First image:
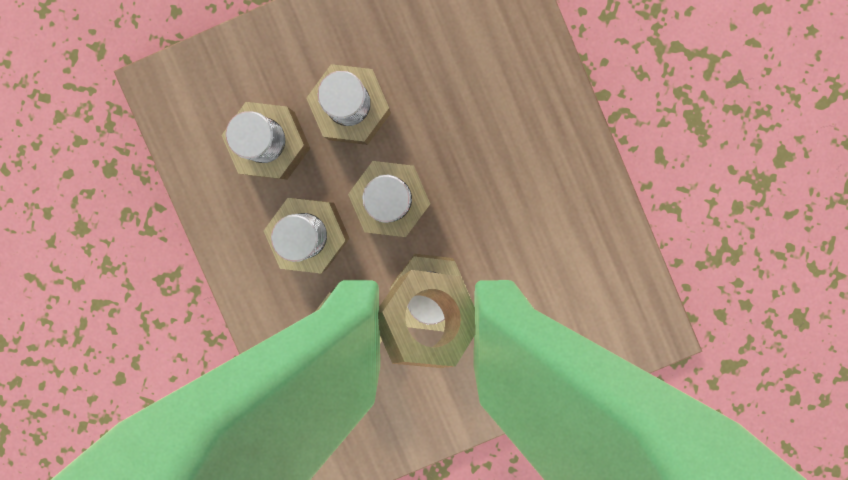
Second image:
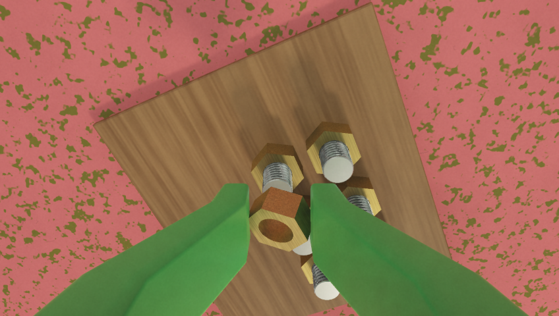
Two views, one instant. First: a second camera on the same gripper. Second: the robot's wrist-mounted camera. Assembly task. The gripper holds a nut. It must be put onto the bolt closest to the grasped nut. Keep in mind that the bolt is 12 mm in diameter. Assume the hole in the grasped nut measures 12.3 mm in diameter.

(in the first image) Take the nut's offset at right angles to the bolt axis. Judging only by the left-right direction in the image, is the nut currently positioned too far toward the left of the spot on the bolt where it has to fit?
Yes
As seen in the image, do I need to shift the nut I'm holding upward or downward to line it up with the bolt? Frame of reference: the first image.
upward
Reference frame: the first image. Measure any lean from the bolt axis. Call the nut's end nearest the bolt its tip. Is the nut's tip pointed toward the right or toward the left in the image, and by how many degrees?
Toward the left, 18°
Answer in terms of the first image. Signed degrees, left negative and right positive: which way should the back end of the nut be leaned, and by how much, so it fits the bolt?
-18°
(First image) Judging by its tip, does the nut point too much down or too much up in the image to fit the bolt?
down
